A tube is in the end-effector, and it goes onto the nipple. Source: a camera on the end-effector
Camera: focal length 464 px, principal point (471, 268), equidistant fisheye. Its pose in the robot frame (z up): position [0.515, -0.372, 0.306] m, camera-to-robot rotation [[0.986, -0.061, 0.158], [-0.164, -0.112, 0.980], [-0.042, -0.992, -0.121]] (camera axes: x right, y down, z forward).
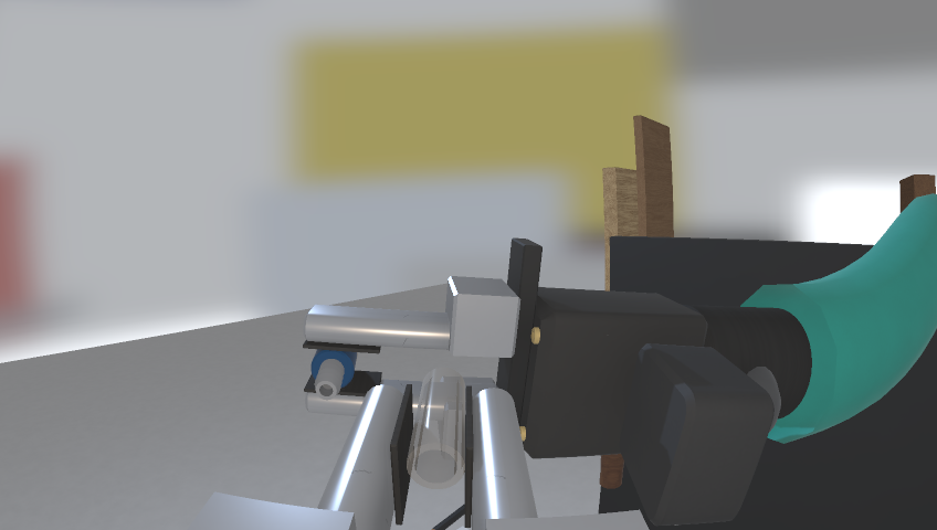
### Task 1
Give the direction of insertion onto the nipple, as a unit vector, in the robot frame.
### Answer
[0.00, 1.00, 0.07]

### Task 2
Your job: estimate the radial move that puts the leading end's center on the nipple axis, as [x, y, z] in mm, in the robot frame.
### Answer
[-32.9, 0.2, -2.8]

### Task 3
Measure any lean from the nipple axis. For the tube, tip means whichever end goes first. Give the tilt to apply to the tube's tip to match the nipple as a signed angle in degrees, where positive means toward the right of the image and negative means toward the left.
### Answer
-9°

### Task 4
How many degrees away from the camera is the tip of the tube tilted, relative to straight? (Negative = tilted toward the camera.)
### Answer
-2°

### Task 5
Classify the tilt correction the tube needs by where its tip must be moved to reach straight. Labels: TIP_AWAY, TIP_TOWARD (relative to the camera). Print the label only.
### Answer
TIP_AWAY

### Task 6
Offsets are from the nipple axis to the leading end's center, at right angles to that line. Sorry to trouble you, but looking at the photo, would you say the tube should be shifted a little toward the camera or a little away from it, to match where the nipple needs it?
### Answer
away

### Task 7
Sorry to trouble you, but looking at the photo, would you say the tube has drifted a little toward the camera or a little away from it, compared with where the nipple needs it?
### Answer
toward

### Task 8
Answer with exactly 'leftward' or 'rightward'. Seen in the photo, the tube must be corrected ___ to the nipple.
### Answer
leftward

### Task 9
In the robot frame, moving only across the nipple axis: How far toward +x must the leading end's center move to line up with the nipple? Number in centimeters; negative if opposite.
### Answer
-3.29

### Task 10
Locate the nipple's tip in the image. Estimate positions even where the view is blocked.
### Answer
(326, 390)

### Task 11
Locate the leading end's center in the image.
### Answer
(443, 386)

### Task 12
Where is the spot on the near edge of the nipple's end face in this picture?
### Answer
(326, 380)

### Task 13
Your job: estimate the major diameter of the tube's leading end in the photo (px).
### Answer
43 px

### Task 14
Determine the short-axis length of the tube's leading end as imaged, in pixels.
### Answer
38 px

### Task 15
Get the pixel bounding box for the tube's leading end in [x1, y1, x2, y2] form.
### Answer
[422, 366, 465, 405]

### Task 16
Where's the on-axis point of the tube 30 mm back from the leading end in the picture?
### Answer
(437, 448)

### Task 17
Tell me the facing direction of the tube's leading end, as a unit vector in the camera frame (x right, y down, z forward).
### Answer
[-0.01, -0.19, 0.98]

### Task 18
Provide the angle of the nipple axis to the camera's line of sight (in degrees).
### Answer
27°

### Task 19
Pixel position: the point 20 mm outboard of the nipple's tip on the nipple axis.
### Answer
(316, 424)

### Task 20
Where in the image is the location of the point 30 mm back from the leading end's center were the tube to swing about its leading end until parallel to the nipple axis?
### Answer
(459, 445)

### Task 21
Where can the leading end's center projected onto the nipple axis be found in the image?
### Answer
(322, 403)

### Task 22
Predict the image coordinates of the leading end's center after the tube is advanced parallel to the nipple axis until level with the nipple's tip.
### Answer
(440, 373)
